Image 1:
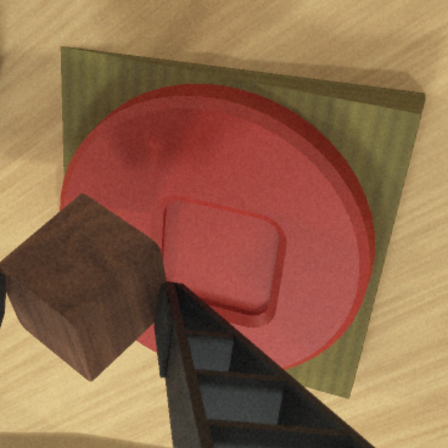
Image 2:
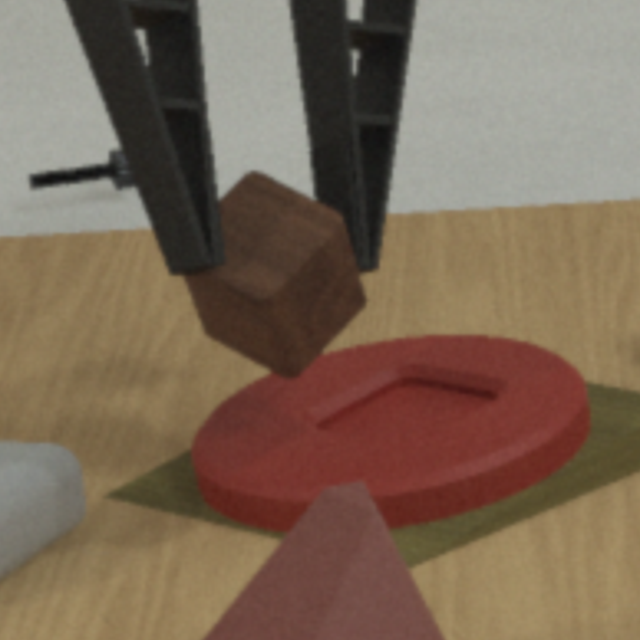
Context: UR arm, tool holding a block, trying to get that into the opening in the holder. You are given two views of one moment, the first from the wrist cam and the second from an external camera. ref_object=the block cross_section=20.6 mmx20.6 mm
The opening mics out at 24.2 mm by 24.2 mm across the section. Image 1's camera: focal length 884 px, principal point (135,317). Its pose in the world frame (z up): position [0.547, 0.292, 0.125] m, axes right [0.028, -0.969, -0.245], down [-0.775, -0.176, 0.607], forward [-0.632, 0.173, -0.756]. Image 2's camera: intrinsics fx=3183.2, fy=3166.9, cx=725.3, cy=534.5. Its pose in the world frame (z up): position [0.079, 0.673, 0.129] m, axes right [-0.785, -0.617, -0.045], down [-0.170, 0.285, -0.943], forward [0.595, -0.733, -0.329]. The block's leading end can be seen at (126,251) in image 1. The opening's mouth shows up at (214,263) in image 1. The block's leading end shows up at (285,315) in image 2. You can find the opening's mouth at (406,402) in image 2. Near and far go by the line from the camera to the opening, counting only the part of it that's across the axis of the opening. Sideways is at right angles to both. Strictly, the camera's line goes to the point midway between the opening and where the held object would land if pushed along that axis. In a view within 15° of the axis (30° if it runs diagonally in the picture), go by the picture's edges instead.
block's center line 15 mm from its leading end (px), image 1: (68,303)
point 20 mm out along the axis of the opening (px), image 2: (385,291)
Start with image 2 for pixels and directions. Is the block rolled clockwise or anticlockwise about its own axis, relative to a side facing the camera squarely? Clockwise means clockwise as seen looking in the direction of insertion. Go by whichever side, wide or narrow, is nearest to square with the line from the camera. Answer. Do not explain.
anticlockwise
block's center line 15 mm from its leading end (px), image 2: (265,257)
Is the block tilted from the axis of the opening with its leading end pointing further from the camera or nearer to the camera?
further
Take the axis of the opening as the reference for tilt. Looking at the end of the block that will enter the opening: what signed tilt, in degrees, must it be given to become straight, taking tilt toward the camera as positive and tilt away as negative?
29.9°
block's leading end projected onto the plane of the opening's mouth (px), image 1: (161,202)
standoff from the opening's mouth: 19 mm
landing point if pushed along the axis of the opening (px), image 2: (306,419)
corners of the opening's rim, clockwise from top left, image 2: (304,419), (402,366), (507,386), (409,441)
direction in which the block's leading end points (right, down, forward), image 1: [0.69, -0.65, 0.32]
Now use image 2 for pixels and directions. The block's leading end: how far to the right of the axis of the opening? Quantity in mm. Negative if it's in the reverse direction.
-17
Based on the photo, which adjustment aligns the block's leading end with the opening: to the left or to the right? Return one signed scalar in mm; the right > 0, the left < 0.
17
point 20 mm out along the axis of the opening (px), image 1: (181,320)
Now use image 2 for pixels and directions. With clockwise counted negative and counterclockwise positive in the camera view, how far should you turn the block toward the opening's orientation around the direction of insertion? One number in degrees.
+1.6°
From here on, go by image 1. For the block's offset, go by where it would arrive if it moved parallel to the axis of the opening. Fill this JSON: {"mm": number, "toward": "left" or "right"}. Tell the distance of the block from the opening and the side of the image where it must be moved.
{"mm": 16, "toward": "right"}
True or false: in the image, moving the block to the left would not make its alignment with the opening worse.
False
